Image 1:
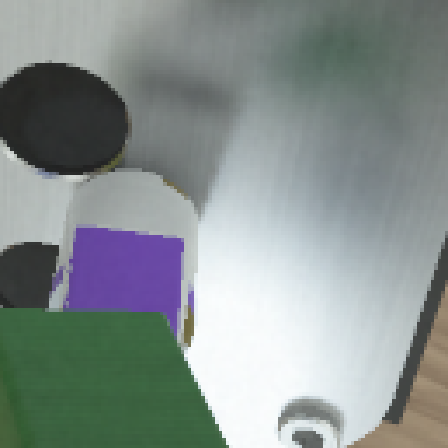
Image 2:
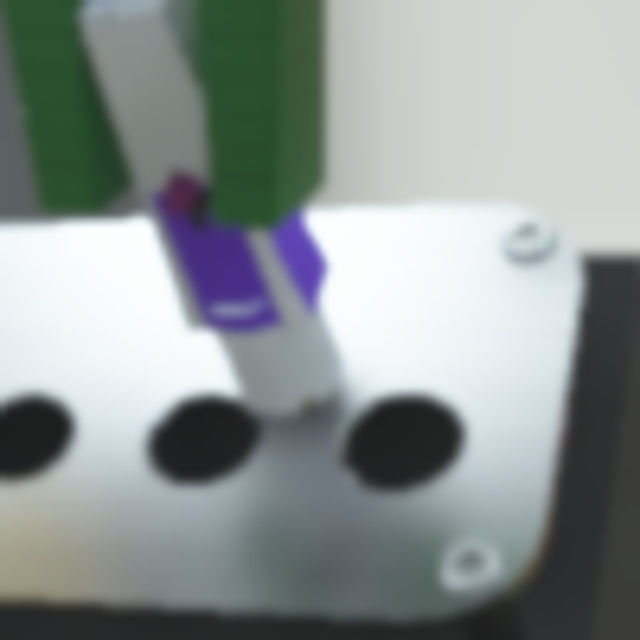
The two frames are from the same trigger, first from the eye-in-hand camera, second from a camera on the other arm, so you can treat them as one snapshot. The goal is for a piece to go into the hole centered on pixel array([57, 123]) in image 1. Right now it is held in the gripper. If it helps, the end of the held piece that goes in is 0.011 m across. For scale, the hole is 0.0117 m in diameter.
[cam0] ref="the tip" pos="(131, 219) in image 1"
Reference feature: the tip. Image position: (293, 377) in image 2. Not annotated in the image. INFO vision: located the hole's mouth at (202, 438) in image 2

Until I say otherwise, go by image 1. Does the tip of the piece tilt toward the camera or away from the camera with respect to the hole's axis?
Away
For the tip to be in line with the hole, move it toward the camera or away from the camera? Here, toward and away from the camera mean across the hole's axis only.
Toward
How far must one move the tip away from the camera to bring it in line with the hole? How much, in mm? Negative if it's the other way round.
-6.6
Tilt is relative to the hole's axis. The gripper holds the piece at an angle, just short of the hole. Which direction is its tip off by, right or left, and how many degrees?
Left, 5.9 degrees
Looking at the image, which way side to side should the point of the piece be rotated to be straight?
Right
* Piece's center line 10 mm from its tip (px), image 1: (123, 286)
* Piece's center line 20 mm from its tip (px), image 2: (230, 234)
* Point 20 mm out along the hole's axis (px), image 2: (143, 317)
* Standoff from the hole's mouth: 0.9 mm
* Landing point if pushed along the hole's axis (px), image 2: (295, 382)
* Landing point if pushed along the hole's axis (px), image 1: (133, 213)
